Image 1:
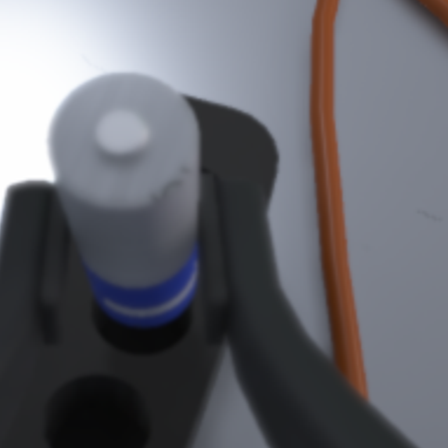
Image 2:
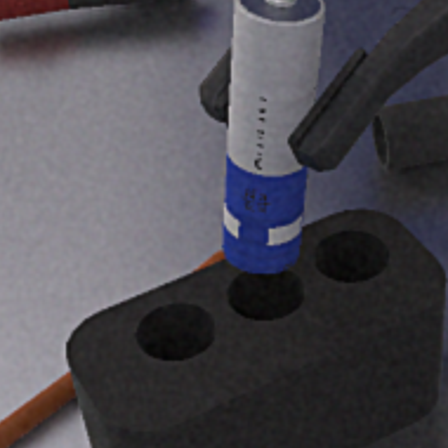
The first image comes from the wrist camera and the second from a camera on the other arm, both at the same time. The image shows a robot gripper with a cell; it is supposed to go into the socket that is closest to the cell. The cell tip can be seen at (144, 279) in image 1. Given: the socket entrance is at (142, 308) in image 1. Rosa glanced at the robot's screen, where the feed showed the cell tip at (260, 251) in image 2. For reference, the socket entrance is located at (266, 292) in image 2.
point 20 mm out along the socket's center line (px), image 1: (143, 253)
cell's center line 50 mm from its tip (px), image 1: (121, 137)
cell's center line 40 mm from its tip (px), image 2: (275, 57)
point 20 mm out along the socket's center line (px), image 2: (258, 213)
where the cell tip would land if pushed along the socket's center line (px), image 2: (264, 293)
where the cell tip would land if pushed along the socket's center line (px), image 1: (143, 307)

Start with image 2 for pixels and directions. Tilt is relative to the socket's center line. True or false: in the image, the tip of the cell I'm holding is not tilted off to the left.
False

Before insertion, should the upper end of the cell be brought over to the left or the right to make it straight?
left

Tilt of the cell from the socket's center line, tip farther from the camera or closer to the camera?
closer

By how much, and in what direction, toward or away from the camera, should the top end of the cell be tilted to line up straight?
4° toward the camera

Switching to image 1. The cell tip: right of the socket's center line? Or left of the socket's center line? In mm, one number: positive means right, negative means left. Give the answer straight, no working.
0.1
